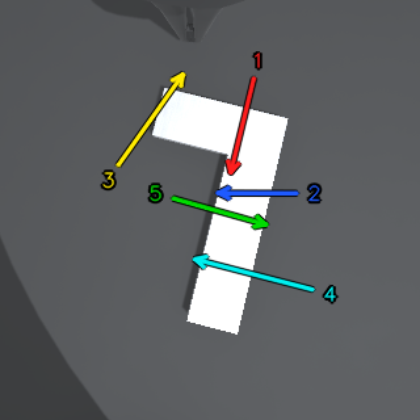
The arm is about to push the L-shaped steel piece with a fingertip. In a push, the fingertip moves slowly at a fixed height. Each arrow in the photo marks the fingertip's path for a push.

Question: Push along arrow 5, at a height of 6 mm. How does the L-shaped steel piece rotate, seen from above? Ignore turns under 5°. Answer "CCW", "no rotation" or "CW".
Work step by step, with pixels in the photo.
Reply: The push goes from (173, 198) to (265, 224).
In the photo, it goes mostly right.
The center of mass is at (226, 190).
The push's line passes below the center of mass.
Pushing right, below the center of mass, turns it counterclockwise.
Answer: CCW
